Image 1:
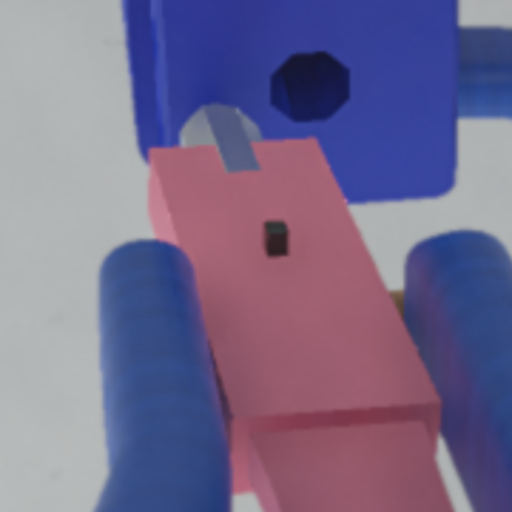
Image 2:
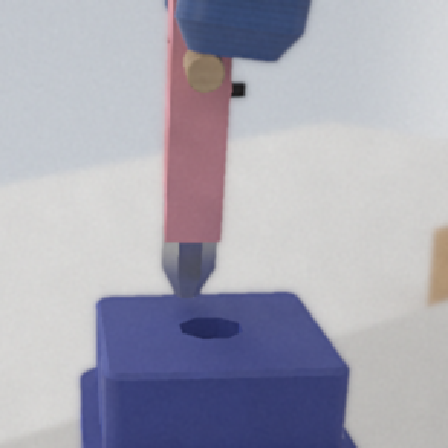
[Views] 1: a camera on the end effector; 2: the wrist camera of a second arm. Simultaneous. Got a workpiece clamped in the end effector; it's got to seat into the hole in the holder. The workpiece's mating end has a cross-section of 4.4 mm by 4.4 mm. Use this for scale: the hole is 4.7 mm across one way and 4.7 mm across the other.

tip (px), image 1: (209, 119)
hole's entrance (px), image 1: (310, 87)
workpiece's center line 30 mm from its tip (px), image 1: (341, 466)
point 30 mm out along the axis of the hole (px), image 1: (411, 432)
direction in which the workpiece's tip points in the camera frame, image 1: [-0.09, -0.41, 0.91]
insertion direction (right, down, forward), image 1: [0.00, -0.43, 0.90]
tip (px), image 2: (186, 292)
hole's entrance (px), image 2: (210, 327)
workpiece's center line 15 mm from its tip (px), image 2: (195, 112)
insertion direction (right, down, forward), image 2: [0.04, 0.92, 0.40]
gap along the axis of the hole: 0.8 mm
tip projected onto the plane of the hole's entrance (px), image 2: (186, 302)
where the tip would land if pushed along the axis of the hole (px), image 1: (208, 112)
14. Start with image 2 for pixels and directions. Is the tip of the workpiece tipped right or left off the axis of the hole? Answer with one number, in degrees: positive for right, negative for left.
-1
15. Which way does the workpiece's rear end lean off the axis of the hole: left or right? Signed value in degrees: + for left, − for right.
-1
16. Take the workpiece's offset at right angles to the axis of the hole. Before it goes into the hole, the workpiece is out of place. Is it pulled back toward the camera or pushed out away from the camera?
Pushed out
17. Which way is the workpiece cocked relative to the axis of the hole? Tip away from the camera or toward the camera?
away
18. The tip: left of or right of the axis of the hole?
left
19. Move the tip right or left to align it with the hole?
right
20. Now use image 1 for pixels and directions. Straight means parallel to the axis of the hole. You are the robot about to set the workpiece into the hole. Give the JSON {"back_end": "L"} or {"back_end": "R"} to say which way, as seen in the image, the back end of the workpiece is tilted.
{"back_end": "R"}
